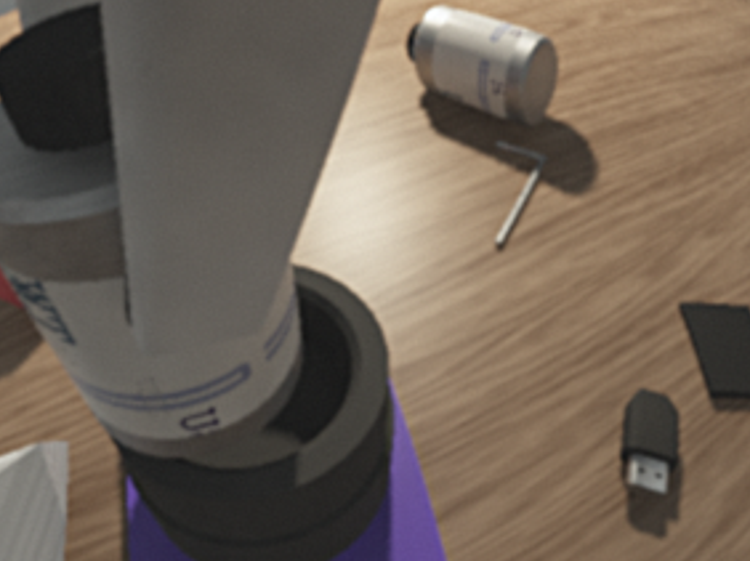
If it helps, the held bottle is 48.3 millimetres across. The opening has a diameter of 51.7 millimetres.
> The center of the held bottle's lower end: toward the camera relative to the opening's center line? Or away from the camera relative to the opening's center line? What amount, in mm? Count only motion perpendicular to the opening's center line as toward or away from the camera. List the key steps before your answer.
Bottom at [192, 363], opening at [240, 363]
Gap along the axis ≈ 7.2 mm
Pushed straight in, it lands at [199, 382]
Its miss has a component of 5.1 px toward the camera
Scale that way ≈ 3.42 px/mm
Offset = 5.1 / 3.42 = 1.5 mm
Answer: toward, 1.5 mm
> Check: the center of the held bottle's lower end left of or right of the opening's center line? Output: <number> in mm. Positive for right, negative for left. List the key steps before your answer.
Bottom at [192, 363], opening at [240, 363]
Gap along the axis ≈ 7.2 mm
Pushed straight in, it lands at [199, 382]
Its miss has a component of 44.4 px left
Scale that way ≈ 4.36 px/mm
Offset = 44.4 / 4.36 = 10.2 mm
Answer: -10.2
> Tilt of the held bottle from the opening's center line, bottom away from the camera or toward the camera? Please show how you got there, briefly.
Bottom at [192, 363]
50 mm back along its center line: [124, 181]
If it were straight, that would be at [116, 178]
The difference has a component of 5.5 px toward the camera
At about 3.14 px/mm, that's 5.5 / 3.14 = 1.8 mm
Its rear end leans asin(1.8 / 50) = 2° that way, so its bottom points away from the camera
Answer: away
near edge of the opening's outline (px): [273, 456]
